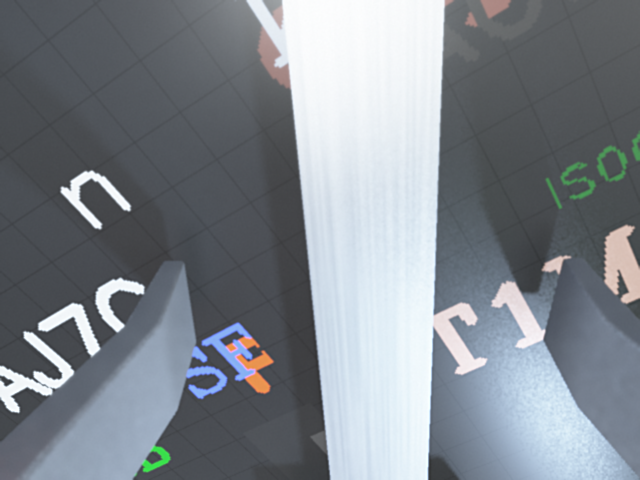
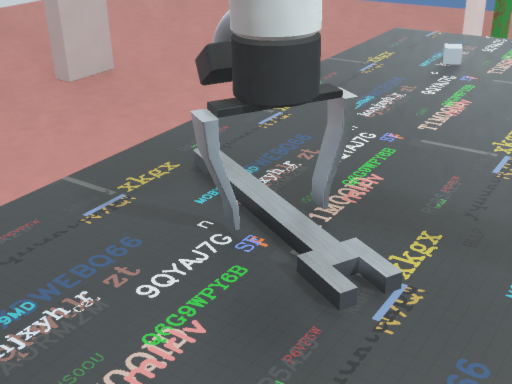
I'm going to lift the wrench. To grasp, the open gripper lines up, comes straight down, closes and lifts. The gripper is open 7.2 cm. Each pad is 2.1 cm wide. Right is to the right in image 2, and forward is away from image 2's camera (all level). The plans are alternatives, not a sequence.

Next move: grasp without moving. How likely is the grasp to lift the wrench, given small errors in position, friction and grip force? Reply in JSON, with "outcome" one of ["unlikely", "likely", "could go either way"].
{"outcome": "likely"}

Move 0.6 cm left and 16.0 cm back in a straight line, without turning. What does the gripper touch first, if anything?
The wrench

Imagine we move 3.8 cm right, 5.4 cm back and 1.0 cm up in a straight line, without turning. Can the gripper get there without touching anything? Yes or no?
Yes

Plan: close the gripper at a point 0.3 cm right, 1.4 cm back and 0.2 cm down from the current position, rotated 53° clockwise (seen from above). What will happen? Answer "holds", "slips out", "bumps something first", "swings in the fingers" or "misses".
bumps something first

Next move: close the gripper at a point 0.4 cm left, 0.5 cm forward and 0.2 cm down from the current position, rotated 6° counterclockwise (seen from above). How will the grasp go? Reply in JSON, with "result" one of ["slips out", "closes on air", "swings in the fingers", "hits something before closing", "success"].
{"result": "success"}

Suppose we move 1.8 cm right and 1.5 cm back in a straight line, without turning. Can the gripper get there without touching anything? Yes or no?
Yes

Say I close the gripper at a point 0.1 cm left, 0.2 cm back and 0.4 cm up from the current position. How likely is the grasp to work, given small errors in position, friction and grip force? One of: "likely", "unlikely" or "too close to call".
too close to call

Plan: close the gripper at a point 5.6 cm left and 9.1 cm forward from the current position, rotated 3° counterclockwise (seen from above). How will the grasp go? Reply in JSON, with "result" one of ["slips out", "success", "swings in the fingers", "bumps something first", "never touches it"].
{"result": "swings in the fingers"}

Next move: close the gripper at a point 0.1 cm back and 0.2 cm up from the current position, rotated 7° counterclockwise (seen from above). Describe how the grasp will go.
It's held firmly, and lifts cleanly.

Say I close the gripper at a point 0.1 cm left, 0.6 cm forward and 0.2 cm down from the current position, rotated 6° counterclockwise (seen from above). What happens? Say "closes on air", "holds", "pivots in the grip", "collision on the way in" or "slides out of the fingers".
holds

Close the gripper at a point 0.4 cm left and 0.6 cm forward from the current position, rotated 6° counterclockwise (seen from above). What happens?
It's held firmly, and lifts cleanly.
